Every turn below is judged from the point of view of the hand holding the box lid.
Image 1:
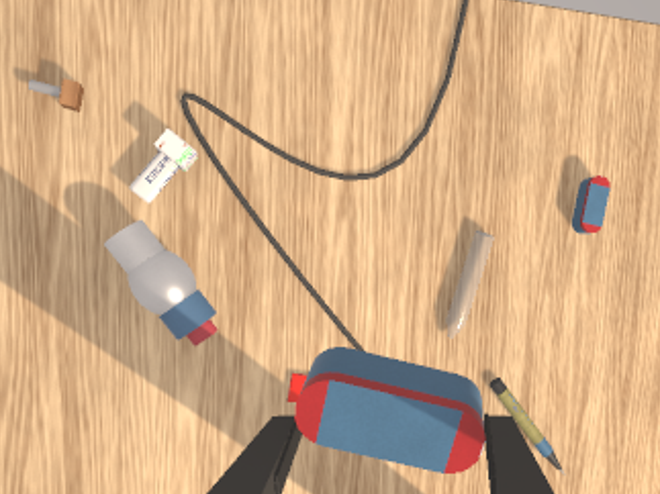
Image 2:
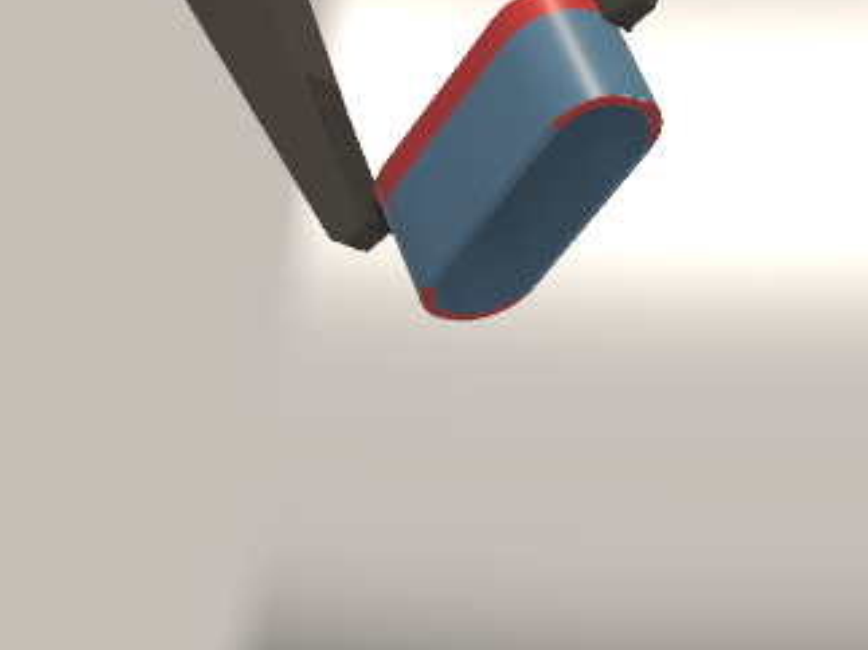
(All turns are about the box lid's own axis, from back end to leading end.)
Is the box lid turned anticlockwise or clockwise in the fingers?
clockwise

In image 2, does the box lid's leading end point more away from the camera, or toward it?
toward
